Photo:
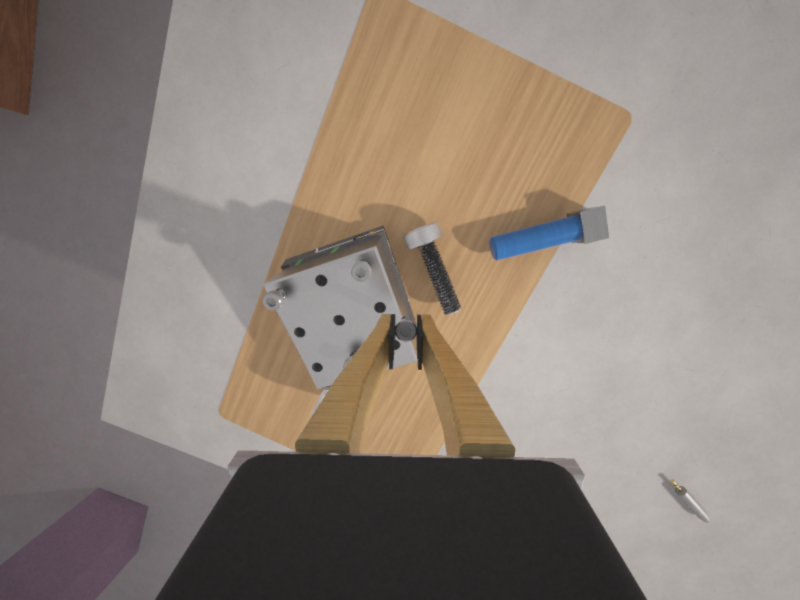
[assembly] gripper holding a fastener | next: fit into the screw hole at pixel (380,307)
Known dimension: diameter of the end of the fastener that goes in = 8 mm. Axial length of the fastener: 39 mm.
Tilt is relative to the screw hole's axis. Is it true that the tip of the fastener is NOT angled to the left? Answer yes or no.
yes
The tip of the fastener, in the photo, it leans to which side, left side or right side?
right
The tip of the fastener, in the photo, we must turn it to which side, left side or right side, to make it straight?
left
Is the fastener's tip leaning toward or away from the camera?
It's leaning away from the camera.
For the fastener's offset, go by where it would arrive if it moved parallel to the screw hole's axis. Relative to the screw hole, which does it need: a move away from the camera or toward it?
toward
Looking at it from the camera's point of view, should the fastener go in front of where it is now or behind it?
front
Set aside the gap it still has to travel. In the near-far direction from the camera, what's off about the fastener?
It's too far from the camera.
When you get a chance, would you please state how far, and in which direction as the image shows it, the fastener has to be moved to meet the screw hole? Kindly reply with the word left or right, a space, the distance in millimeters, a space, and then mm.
left 19.3 mm
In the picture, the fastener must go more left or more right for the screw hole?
More left
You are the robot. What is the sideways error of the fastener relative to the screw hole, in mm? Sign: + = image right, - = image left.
+19.3 mm
